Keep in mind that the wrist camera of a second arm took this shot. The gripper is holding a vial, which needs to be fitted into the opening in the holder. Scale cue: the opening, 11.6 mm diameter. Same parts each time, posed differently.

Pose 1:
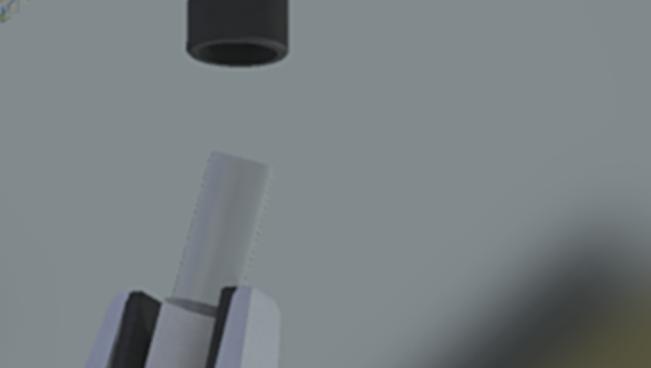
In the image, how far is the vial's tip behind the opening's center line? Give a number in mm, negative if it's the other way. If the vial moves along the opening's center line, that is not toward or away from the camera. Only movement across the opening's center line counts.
1.4
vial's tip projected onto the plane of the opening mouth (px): [244, 57]

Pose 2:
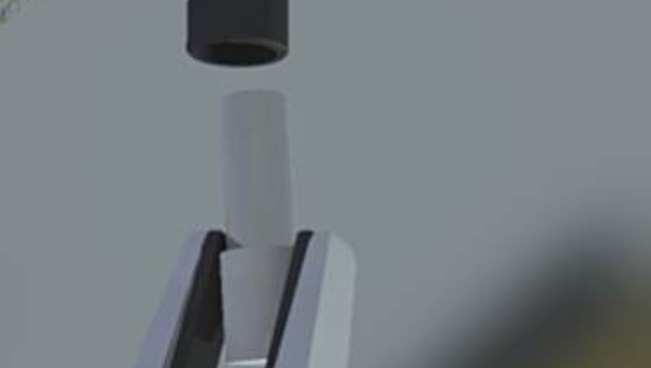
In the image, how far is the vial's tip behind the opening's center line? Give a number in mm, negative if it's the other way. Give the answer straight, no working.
0.1
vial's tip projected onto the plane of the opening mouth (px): [253, 54]

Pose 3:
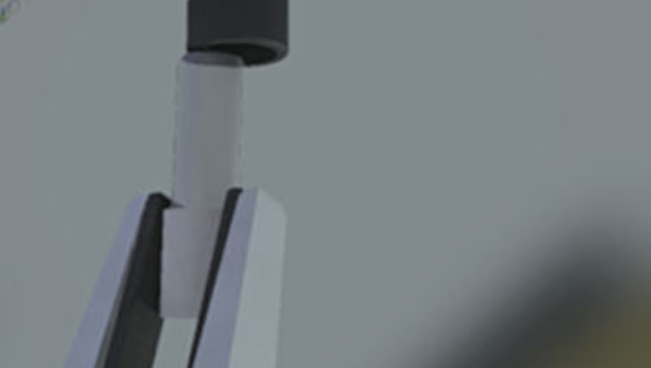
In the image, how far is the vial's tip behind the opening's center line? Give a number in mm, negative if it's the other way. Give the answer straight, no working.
0.7
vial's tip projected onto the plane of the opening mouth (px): [210, 55]
